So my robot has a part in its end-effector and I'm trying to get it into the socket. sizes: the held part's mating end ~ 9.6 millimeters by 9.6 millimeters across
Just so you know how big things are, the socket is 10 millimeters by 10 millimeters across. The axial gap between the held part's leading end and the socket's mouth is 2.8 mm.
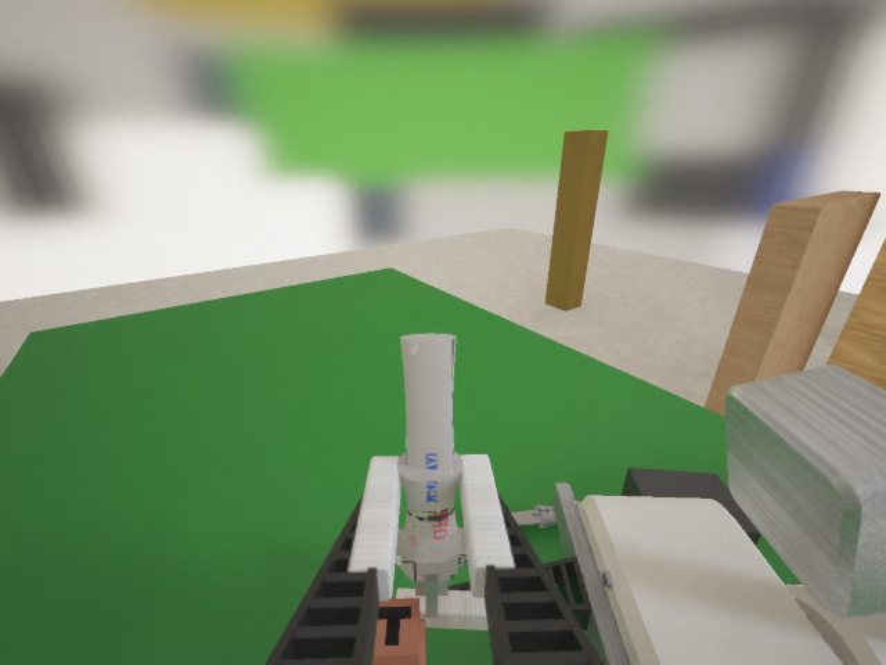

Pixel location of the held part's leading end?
[431, 601]
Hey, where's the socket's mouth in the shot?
[393, 625]
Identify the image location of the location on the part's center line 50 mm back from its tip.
[430, 459]
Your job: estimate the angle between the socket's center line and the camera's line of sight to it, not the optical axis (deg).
28 degrees
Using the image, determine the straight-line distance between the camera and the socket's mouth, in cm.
13.9 cm
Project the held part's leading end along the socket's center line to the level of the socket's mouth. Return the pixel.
[432, 607]
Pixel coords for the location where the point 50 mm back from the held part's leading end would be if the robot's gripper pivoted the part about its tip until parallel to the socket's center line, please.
[428, 473]
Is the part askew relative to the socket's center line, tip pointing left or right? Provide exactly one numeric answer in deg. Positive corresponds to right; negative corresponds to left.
-1
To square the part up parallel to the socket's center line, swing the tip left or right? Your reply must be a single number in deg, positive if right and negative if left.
1
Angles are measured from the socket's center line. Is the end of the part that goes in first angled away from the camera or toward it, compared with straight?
toward
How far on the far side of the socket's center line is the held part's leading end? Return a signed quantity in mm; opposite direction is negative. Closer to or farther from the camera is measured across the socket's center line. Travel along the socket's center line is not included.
3
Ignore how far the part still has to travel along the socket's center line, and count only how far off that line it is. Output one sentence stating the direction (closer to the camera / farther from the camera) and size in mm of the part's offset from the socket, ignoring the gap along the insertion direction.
The part is 3 mm farther from the camera.
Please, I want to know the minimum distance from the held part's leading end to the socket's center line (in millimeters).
12 mm
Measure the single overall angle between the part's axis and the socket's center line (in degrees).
6 degrees
